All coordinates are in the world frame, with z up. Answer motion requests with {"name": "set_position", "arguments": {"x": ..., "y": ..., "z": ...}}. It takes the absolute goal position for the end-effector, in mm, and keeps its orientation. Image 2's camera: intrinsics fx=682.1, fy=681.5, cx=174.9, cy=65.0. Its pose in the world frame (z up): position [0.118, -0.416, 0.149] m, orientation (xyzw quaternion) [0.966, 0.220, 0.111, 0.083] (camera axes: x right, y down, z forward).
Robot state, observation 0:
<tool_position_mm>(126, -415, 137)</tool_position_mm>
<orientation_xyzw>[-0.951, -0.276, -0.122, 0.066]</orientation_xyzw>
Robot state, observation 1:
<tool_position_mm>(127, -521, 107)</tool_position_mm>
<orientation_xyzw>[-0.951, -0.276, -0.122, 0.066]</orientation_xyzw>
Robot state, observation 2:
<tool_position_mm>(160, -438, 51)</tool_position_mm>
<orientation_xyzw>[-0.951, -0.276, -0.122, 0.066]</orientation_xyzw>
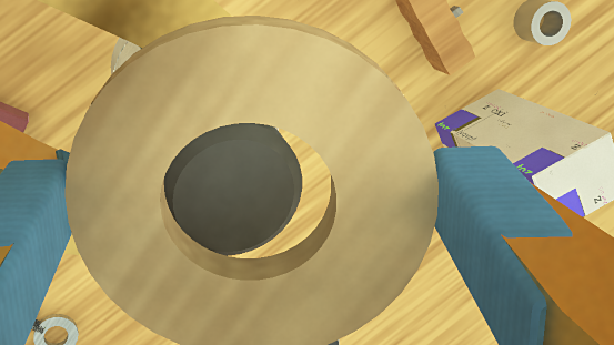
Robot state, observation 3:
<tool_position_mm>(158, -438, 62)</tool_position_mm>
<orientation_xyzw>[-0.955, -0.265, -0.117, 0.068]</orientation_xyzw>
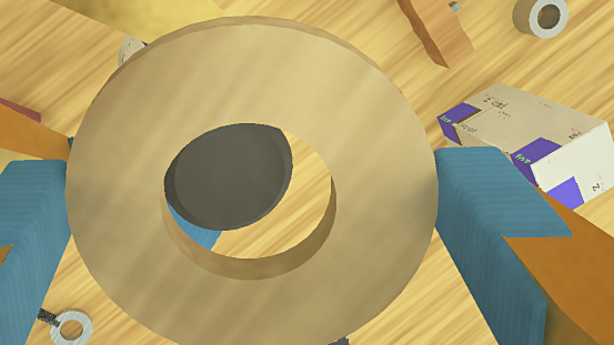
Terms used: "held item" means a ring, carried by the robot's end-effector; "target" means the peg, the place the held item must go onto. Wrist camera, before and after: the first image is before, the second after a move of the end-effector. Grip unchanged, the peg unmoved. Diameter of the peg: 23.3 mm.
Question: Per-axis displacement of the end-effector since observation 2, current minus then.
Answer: (-2, 0, 11)

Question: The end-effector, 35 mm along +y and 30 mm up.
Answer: {"name": "set_position", "arguments": {"x": 158, "y": -403, "z": 92}}
